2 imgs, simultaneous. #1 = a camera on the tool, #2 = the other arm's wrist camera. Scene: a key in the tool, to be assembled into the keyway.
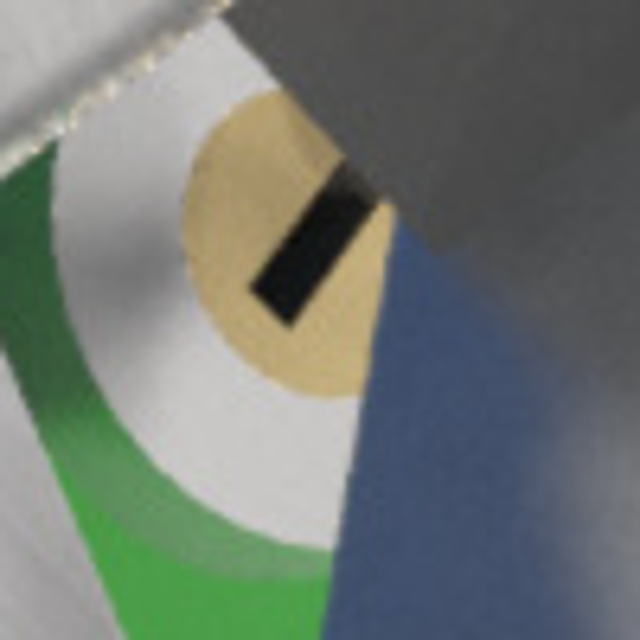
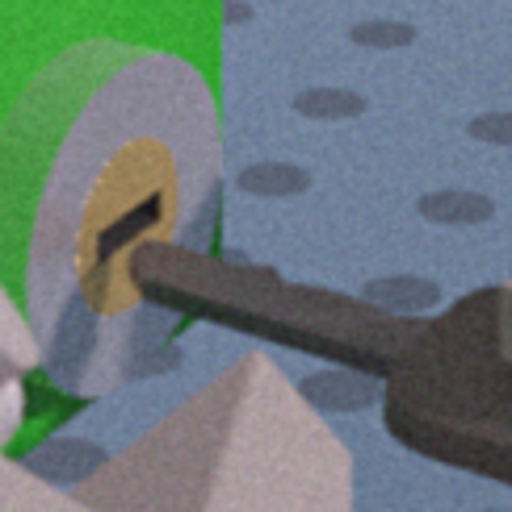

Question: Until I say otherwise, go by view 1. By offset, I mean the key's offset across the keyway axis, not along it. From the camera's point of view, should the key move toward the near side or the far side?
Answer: Toward the near side.
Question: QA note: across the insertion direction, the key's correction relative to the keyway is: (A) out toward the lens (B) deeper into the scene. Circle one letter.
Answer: A
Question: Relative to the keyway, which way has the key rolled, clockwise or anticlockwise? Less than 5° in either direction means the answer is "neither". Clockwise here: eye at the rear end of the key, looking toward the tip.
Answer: neither
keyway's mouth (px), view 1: (318, 239)
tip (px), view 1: (369, 171)
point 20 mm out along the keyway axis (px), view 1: (590, 92)
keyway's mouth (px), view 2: (128, 226)
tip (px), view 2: (136, 256)
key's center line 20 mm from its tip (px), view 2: (374, 331)
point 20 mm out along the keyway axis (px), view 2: (359, 292)
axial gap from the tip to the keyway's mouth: 2.5 mm
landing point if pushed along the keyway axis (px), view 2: (108, 248)
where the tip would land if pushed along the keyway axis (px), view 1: (338, 188)
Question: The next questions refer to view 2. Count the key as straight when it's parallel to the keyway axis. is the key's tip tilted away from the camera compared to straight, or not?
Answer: no
